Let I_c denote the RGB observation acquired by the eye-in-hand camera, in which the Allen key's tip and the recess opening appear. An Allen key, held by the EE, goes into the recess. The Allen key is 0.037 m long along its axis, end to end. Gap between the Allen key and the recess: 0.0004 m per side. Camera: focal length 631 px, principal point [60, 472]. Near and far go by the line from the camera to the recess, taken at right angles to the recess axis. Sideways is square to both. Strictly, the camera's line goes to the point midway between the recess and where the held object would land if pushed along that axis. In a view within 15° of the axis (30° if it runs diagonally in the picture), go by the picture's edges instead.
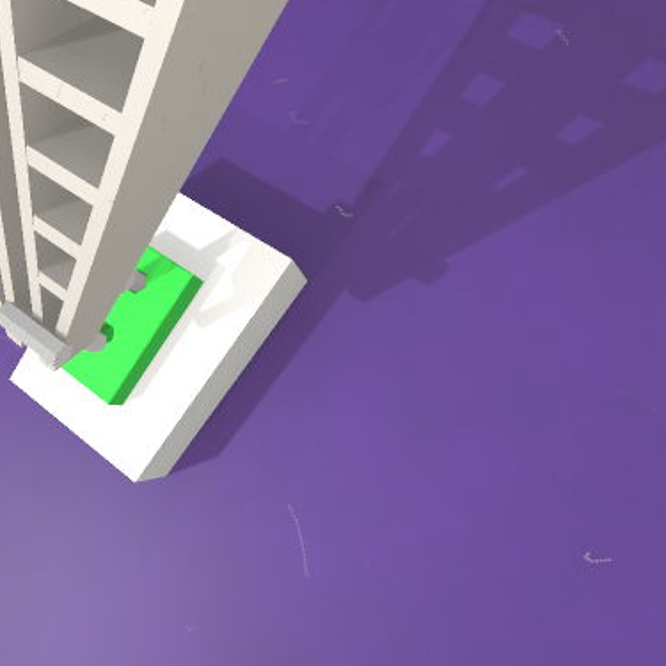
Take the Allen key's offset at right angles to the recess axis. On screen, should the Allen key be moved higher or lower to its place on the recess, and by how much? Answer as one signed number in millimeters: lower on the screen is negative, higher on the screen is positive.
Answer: +2 mm
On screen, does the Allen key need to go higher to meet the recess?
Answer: Yes
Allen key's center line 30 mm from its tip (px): [28, 323]
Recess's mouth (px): [104, 333]
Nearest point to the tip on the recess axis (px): [75, 324]
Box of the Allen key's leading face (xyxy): [89, 331, 107, 352]
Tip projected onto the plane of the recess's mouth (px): [125, 349]
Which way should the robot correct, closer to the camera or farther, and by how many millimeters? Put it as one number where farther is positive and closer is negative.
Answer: +7 mm
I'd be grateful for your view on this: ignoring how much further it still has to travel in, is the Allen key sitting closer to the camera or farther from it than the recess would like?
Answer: closer
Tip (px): [98, 342]
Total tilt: 0°
